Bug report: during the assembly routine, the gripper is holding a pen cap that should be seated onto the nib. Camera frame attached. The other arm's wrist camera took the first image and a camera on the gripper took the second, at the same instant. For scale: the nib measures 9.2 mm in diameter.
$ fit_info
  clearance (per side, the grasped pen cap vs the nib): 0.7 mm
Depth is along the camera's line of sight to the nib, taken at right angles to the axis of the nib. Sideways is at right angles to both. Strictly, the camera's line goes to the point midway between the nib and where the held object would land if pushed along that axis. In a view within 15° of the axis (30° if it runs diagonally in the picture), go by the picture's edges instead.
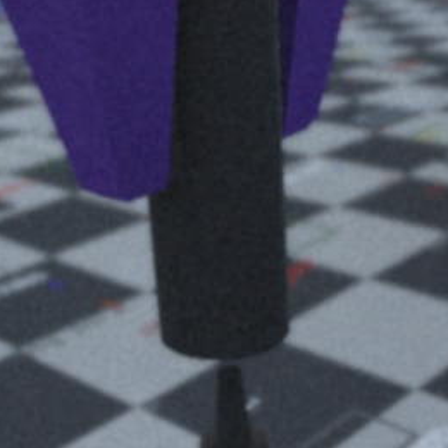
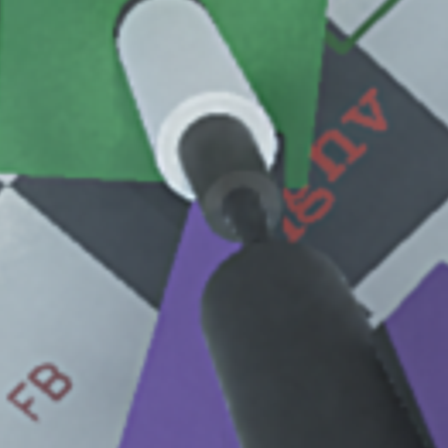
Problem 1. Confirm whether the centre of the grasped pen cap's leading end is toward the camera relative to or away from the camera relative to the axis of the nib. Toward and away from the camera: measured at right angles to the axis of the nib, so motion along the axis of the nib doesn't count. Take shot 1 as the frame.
toward
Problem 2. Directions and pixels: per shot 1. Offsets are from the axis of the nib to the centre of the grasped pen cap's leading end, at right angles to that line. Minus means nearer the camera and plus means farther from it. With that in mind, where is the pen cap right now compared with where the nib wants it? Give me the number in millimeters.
-2.7 mm
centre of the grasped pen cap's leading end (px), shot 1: (225,333)
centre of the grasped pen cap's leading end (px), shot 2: (274,309)
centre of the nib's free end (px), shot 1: (229,370)
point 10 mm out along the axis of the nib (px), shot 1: (225,291)
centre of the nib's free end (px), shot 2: (263,251)
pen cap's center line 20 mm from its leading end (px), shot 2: (327,425)
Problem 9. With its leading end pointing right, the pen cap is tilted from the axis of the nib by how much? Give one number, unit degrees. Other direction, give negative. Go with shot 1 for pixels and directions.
1
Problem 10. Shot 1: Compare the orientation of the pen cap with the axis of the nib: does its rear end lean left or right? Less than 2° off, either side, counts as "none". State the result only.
none
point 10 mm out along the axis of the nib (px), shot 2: (287,303)
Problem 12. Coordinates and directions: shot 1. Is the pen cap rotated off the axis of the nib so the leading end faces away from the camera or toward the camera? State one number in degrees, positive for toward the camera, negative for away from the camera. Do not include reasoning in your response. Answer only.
3
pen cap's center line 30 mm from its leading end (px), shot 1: (206,56)
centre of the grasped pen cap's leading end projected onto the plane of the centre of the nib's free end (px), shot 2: (260,277)
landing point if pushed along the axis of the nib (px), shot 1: (228,382)
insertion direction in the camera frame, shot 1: [0.04, 0.92, 0.40]
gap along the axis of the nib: 6.2 mm
